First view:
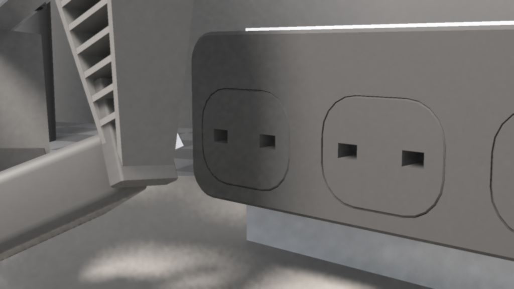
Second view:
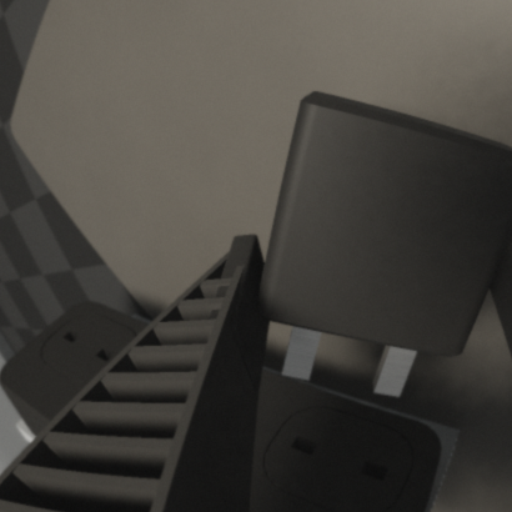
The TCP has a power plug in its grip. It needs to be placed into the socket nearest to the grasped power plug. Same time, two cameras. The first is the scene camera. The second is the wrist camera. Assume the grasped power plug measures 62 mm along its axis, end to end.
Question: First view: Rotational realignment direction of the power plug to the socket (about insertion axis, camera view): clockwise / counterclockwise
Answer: clockwise
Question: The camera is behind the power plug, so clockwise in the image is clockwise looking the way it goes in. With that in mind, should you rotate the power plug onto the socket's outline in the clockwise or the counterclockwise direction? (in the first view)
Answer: Rotate it in the clockwise direction.
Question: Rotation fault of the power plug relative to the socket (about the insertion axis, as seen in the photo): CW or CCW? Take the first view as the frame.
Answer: CCW
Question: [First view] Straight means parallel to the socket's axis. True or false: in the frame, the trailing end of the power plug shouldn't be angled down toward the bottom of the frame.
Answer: True
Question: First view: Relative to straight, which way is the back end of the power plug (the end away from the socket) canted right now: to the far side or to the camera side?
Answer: Far side
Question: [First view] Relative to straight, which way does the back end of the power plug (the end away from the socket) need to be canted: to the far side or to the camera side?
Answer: Camera side
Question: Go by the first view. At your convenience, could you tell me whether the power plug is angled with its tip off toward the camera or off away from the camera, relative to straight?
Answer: Toward
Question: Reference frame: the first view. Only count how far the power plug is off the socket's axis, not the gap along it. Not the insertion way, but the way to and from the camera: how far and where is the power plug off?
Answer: 1.2 mm too far from the camera
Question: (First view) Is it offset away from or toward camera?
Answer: Away
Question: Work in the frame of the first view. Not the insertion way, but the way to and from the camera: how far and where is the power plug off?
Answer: 1.2 mm too far from the camera
